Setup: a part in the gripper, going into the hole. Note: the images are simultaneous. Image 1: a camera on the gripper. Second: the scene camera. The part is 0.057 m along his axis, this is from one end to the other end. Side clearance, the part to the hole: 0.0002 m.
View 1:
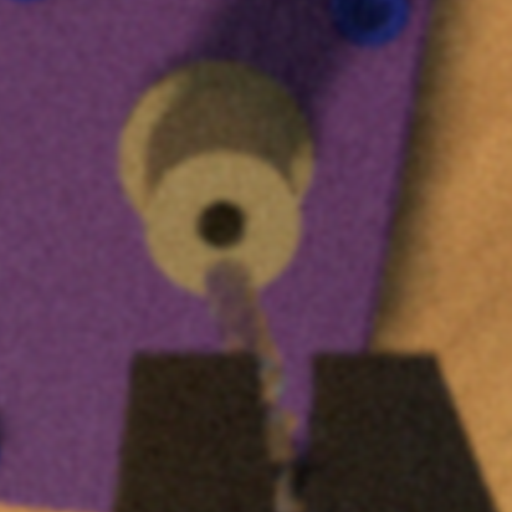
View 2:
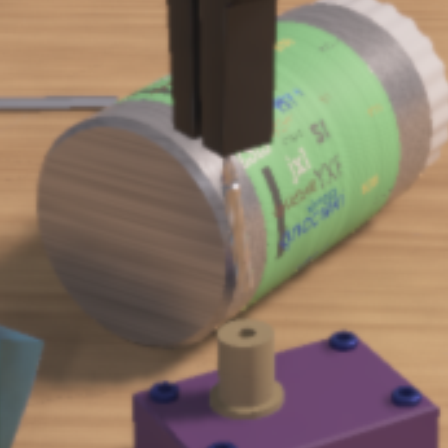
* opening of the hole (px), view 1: (222, 224)
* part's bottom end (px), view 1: (227, 280)
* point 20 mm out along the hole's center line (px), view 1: (232, 324)
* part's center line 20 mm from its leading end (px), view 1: (251, 359)
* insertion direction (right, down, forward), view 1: [-0.08, -0.34, 0.94]
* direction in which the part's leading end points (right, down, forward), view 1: [-0.13, -0.23, 0.96]
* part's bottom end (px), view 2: (245, 287)
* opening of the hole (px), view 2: (245, 332)
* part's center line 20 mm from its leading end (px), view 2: (233, 207)
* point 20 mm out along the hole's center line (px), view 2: (244, 251)
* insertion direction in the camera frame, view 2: [-0.03, 0.94, 0.33]
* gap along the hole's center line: 11.2 mm
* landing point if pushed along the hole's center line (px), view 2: (246, 332)
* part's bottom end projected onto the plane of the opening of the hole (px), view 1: (222, 226)
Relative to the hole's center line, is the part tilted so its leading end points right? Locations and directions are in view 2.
yes
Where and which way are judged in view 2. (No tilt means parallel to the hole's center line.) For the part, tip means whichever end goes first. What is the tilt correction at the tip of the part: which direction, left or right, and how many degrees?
Left, 7°
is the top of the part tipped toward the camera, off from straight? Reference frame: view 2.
yes
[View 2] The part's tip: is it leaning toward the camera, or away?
away
